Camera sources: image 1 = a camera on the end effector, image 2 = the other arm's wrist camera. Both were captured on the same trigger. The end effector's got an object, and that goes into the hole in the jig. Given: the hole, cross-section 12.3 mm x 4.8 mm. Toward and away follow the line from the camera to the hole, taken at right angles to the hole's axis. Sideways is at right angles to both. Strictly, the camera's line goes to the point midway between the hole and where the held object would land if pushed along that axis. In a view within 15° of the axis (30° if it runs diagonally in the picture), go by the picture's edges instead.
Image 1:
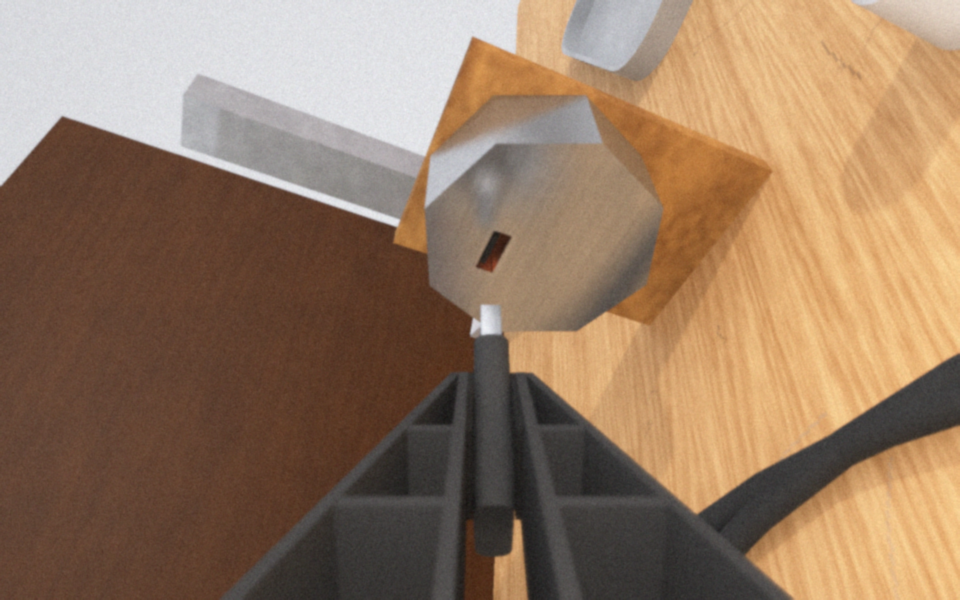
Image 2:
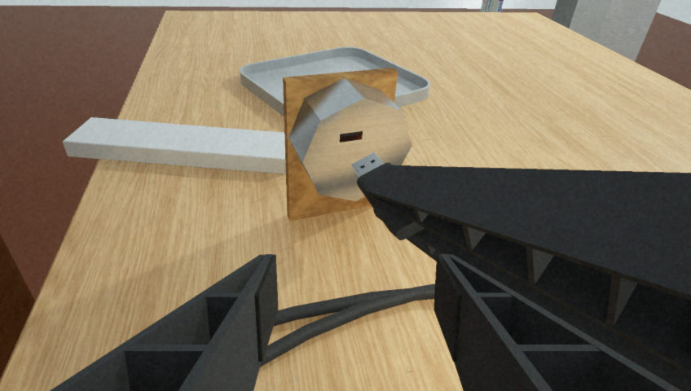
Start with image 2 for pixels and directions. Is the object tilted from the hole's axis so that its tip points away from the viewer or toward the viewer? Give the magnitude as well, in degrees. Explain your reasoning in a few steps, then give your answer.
If it were straight, the object would be seen about 39° from end-on
It's seen about 39° from end-on
Its rear end leans 39 - 39 = 0°
Answer: 0 degrees
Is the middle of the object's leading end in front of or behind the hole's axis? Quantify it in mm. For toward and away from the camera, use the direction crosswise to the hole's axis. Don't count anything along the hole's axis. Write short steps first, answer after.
Image 2: tip at (364, 161), hole at (351, 136)
Image 1: tip at (490, 324), hole at (493, 252)
Let g be the gap along the axis, d the offset away from image 2's camera, and s the offset to the right in image 2
s ≈ -2.3 mm
In image 2 it looks 12.7 mm out along the axis: 0.59 g + 0.81 d + 0.01 s = 12.7
In image 1 it looks -1.3 mm across the axis (right is positive): 0.98 d - 0.19 s = -1.3
Solving: g = 24.0 mm, d = -1.8 mm
Answer: 1.8 mm in front
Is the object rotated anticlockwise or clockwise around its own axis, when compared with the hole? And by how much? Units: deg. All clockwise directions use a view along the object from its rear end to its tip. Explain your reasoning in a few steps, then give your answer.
Across its tip, its midline runs from (352, 167) to (375, 155)
Matched to the hole, that would run from (352, 163) to (376, 159)
So it's rolled about 23° anticlockwise
Answer: 23 degrees anticlockwise
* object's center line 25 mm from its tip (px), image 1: (491, 411)
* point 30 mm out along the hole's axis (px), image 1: (496, 334)
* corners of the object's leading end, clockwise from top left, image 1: (480, 304), (500, 304), (499, 343), (480, 343)
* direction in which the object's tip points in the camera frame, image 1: [0.00, -0.64, 0.76]
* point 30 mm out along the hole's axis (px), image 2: (375, 167)
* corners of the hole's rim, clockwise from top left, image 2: (339, 134), (362, 130), (361, 139), (339, 142)
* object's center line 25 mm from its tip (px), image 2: (387, 190)
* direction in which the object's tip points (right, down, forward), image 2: [-0.36, -0.56, 0.74]
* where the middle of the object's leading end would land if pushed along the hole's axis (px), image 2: (345, 137)
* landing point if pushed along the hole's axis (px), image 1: (488, 260)
